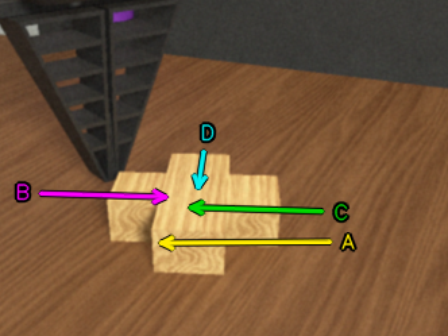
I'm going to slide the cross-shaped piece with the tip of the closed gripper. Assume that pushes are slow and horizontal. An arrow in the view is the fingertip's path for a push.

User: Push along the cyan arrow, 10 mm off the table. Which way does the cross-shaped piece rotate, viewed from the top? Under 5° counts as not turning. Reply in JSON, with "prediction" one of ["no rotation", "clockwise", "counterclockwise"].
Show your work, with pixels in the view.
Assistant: The push goes from [203, 151] to [198, 187].
In the view, it goes mostly down.
The center of mass is at [195, 207].
The push's line passes through the center of mass.
Pushing down, through the center of mass, slides it with almost no turn.
Answer: {"prediction": "no rotation"}
